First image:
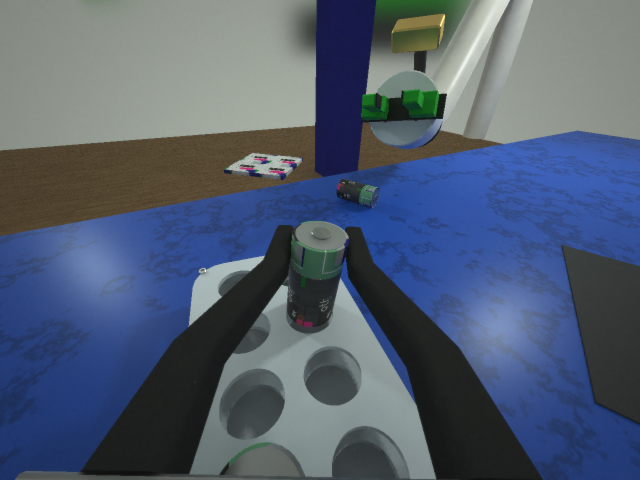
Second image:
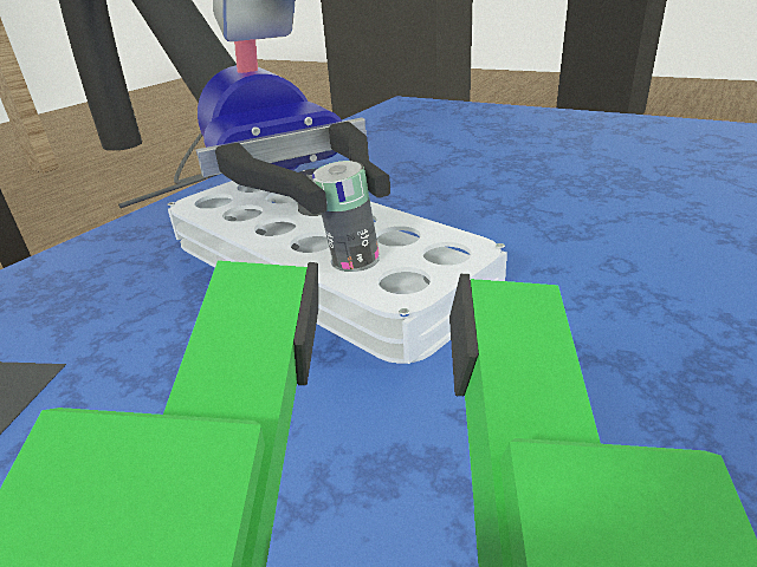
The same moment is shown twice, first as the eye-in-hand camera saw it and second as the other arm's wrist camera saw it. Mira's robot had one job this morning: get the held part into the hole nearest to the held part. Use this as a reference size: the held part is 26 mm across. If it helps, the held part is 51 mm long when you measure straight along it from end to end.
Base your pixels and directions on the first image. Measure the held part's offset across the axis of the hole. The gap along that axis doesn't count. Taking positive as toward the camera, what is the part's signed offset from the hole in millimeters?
-1 mm
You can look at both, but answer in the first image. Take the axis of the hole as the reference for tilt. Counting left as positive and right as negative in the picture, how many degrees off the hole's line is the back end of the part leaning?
-6°
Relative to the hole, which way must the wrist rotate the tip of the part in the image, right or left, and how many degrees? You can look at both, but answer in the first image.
Right, 6 degrees
